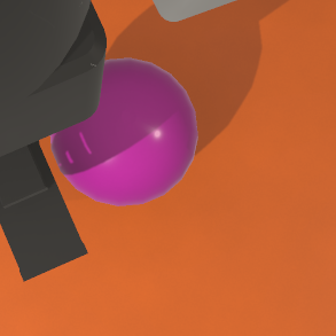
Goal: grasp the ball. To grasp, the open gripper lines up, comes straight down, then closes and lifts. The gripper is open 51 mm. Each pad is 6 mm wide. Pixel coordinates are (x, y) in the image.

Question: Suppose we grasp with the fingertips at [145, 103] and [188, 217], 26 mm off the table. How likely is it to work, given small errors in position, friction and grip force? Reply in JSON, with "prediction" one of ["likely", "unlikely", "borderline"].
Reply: {"prediction": "unlikely"}
